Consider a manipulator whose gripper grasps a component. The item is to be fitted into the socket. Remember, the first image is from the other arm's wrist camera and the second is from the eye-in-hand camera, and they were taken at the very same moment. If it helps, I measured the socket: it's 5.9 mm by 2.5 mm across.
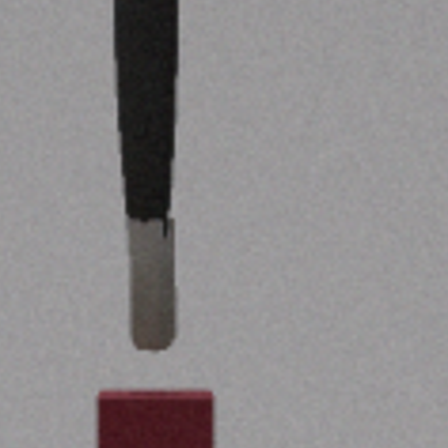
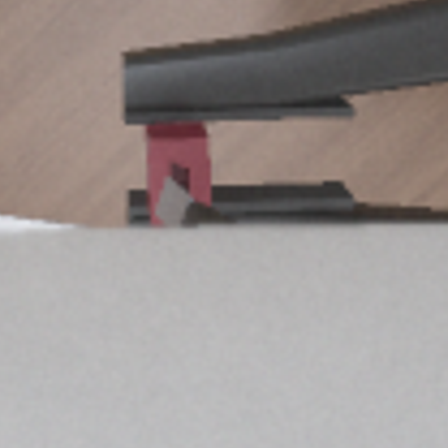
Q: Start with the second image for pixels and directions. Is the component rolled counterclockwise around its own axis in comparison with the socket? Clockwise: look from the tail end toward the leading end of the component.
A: No
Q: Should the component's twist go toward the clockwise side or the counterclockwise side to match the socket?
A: counterclockwise
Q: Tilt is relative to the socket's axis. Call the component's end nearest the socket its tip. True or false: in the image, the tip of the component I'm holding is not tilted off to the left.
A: False
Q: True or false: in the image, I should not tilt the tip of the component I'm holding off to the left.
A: True
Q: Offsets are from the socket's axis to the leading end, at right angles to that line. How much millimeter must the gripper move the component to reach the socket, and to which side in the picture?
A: 1.9 mm to the right
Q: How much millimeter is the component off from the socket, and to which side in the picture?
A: 1.9 mm to the left
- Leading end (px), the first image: (149, 348)
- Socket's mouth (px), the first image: (155, 394)
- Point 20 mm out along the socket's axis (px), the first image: (155, 193)
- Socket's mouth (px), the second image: (179, 182)
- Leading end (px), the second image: (166, 194)
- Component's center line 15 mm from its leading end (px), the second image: (194, 220)
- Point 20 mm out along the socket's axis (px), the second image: (186, 215)
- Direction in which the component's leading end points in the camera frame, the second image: [-0.29, -0.22, 0.93]
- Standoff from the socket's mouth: 4.4 mm
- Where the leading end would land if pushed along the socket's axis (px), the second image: (165, 188)
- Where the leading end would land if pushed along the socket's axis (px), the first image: (149, 392)
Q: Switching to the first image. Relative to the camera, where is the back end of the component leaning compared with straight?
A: Toward the camera
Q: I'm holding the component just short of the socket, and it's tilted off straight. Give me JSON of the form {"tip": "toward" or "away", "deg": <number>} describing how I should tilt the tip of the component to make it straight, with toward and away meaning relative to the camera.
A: {"tip": "toward", "deg": 10.8}
